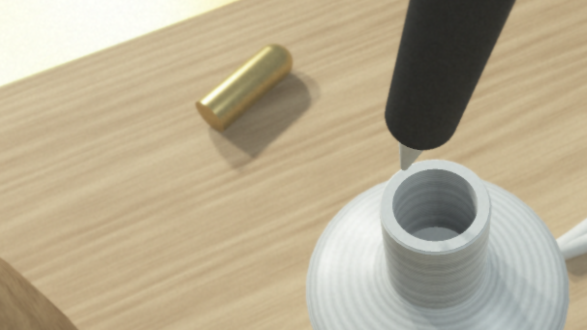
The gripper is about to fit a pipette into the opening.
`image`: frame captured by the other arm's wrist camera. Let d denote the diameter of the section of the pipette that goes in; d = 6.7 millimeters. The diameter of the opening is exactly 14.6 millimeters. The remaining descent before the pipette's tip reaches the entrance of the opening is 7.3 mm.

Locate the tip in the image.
[404, 166]
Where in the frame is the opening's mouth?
[435, 203]
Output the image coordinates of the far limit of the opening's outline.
[433, 169]
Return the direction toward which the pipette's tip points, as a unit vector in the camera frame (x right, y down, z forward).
[-0.10, 0.37, 0.92]
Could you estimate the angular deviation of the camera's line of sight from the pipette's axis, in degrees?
21°
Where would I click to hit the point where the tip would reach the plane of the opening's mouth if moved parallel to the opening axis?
[405, 191]
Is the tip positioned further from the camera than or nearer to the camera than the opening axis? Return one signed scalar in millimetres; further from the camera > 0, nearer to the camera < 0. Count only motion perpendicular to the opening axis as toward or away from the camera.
2.8
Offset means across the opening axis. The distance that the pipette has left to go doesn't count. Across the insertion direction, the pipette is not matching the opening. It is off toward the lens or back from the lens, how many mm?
Back from the lens, 2.8 mm.
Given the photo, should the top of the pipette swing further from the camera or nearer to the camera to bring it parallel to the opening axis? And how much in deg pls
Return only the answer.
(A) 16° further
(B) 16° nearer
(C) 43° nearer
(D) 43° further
A
